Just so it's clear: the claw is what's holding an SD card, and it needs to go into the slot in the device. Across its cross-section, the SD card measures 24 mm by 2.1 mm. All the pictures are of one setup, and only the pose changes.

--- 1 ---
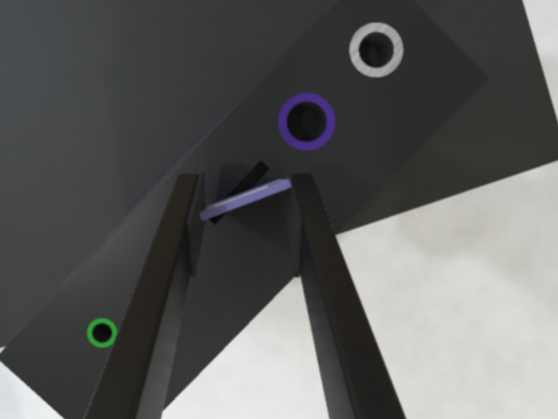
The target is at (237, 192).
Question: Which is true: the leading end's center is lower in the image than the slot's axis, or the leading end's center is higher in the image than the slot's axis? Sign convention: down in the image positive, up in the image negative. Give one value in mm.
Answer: 0.8
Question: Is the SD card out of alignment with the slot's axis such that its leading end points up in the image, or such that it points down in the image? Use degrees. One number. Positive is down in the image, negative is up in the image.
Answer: 2.9
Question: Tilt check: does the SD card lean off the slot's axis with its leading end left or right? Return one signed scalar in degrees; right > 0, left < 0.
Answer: 1.1
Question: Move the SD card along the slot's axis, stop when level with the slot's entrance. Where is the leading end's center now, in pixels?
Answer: (245, 195)
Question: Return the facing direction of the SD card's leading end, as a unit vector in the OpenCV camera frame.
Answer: [0.00, 0.00, 1.00]

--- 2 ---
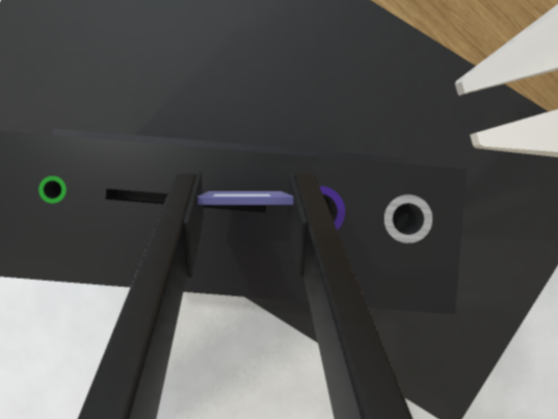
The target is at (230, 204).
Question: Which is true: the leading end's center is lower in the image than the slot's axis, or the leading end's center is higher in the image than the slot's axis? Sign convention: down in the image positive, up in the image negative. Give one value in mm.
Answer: -4.0
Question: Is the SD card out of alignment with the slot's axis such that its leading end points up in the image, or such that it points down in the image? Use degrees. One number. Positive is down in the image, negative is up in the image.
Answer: -0.6
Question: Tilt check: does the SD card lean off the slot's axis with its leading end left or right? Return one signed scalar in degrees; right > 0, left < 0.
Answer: -0.3
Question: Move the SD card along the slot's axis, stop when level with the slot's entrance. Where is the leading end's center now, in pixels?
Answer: (244, 193)
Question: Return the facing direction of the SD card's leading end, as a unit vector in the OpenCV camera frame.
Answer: [-0.01, -0.01, 1.00]

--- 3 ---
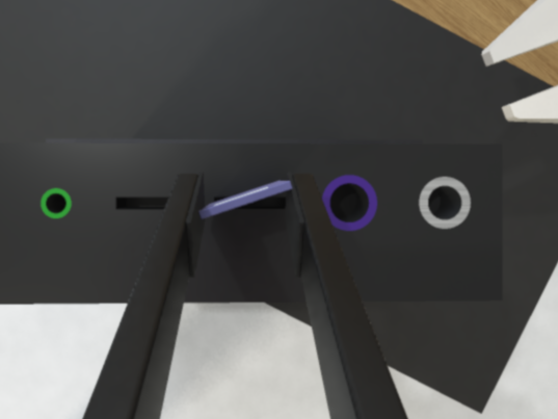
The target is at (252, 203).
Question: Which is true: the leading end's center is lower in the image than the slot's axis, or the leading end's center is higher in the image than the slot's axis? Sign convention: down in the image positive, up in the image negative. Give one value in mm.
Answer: -2.7
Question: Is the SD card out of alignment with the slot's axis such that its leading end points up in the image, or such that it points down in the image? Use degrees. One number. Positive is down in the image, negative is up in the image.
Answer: 0.0
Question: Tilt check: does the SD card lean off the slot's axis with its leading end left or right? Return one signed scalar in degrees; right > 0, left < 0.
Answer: 1.5
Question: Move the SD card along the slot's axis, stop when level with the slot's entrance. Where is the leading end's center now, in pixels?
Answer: (245, 195)
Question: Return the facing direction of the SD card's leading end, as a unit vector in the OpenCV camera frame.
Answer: [0.00, 0.00, 1.00]

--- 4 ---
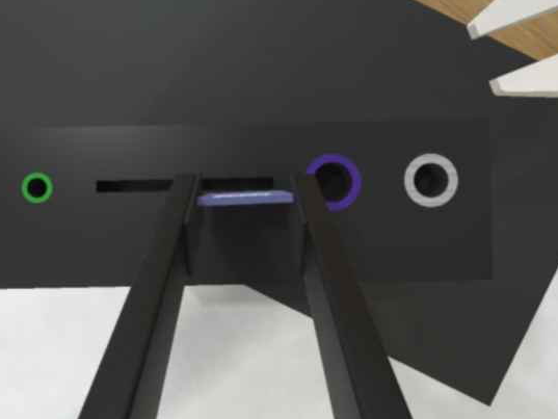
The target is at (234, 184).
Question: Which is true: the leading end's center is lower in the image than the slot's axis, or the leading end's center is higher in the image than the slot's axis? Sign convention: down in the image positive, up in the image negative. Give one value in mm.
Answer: 3.7
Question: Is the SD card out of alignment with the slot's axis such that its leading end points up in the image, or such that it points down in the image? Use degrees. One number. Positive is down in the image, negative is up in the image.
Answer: 0.0
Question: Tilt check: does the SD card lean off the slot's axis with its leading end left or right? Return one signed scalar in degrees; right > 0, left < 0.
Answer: 0.0
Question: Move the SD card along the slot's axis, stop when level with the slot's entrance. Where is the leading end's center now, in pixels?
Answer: (245, 195)
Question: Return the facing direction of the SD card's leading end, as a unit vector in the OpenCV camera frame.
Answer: [0.00, 0.00, 1.00]

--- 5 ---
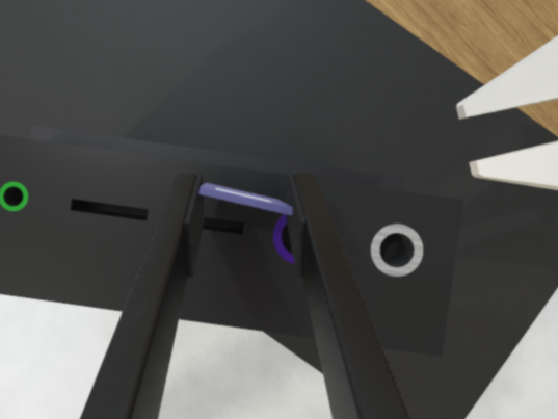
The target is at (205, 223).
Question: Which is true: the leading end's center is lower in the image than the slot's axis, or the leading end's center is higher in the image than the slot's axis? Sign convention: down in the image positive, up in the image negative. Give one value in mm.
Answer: -9.8
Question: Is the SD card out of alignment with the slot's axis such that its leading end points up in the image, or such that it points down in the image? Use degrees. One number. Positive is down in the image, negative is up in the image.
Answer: -1.0
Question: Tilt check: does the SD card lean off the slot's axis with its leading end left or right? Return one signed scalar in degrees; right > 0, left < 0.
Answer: -2.8
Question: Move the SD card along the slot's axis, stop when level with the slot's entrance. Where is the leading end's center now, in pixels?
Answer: (241, 193)
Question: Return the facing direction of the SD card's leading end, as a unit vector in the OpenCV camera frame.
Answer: [-0.05, -0.01, 1.00]

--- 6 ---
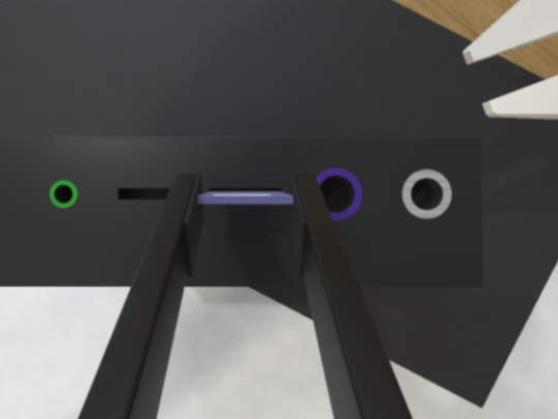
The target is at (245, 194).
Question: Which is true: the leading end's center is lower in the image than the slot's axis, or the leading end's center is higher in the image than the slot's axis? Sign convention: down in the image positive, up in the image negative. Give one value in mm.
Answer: 0.0
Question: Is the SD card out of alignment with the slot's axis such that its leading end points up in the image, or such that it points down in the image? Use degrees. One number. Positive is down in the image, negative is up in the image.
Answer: 0.0
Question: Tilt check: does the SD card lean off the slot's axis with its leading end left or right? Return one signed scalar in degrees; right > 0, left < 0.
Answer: 0.0
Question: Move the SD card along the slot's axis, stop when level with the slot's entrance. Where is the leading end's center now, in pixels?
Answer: (245, 194)
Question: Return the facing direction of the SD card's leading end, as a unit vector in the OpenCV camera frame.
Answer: [0.00, 0.00, 1.00]

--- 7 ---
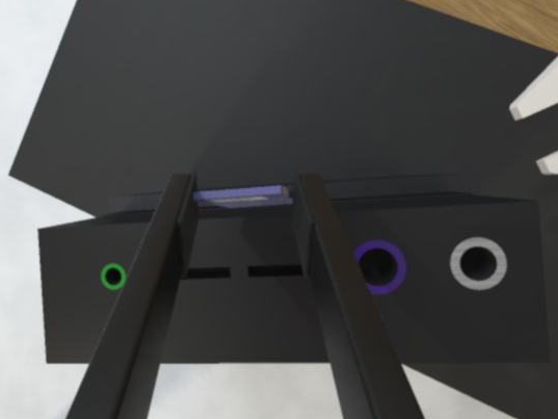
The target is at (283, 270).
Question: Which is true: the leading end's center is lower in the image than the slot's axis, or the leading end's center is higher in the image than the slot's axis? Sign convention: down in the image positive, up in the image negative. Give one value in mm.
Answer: -25.2
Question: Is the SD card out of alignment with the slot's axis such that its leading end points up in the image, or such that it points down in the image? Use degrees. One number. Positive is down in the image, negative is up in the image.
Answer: 7.2
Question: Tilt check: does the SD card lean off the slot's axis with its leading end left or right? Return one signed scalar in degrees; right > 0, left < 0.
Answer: 8.3
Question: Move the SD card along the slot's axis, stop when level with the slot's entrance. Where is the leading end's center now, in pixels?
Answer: (268, 199)
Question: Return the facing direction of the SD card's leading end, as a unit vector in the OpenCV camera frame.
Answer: [0.28, 0.12, 0.95]

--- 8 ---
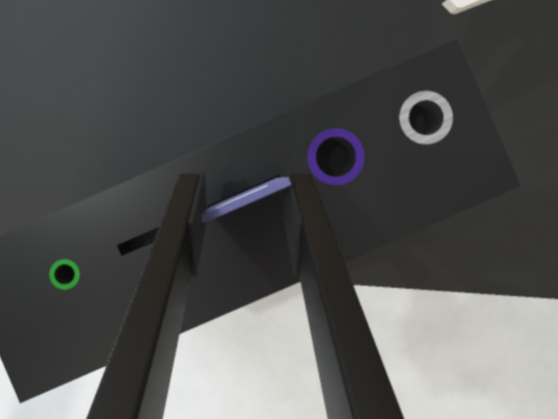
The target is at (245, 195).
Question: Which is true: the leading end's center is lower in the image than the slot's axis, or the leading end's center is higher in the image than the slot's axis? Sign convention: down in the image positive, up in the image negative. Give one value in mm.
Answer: -0.2
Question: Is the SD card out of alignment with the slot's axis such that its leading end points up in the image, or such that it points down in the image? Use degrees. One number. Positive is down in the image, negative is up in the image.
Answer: -0.1
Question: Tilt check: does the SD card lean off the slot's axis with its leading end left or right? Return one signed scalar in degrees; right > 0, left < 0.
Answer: -0.1
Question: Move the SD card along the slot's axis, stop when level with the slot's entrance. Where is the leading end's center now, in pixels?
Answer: (245, 195)
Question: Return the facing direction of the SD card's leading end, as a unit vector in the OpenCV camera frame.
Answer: [0.00, 0.00, 1.00]
